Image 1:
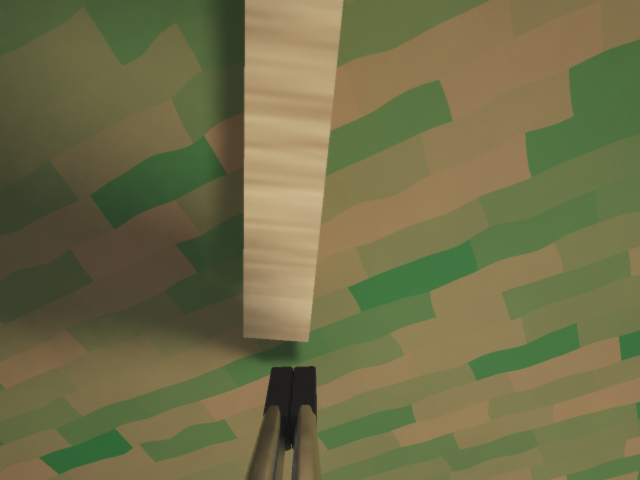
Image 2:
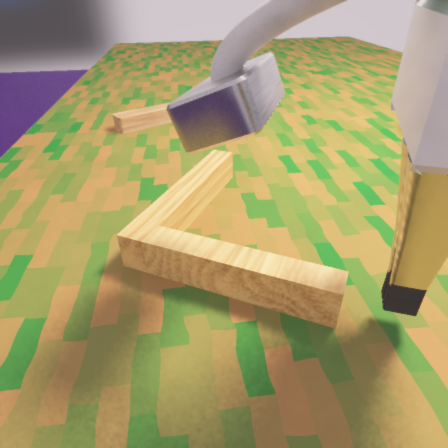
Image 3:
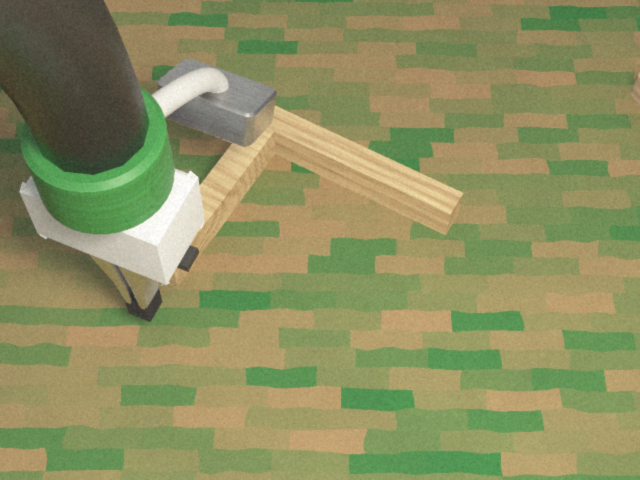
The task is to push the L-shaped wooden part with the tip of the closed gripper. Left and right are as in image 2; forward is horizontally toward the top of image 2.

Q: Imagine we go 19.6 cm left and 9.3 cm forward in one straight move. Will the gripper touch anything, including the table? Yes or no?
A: Yes
